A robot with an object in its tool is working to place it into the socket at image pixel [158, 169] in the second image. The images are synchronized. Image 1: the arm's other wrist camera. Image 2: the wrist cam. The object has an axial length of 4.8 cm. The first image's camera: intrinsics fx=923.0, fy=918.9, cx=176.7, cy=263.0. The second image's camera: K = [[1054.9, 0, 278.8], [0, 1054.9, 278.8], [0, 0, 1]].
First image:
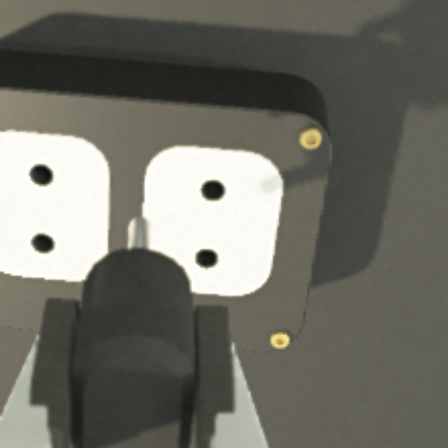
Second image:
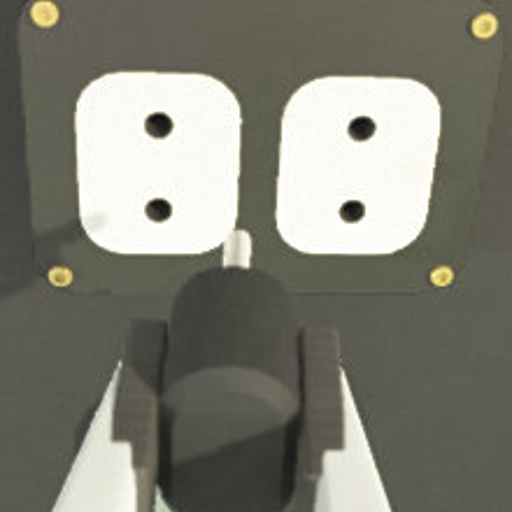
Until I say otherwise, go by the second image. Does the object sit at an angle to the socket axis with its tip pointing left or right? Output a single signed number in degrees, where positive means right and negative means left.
5

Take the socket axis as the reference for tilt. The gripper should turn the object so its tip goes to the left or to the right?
So the tip goes to the left.

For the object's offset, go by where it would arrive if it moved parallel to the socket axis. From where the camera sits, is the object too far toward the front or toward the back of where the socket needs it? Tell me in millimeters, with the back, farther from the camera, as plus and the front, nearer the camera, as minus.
+8.3 mm

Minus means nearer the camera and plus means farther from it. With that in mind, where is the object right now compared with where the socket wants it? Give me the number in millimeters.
+8.3 mm

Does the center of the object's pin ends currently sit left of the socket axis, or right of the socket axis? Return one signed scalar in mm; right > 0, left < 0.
13.3

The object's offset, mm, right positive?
13.3 mm
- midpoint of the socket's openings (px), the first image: [209, 225]
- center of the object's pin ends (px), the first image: [139, 264]
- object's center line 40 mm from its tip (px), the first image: [133, 390]
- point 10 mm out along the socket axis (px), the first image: [207, 247]
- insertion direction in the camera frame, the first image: [0.08, -0.54, 0.84]
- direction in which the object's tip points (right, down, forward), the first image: [-0.01, -0.54, 0.84]
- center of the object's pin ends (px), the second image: [235, 284]
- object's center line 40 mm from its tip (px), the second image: [228, 429]
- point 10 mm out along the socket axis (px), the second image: [158, 192]
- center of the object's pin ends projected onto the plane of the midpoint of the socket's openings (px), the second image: [226, 201]
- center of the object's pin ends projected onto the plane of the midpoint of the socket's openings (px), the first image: [153, 193]
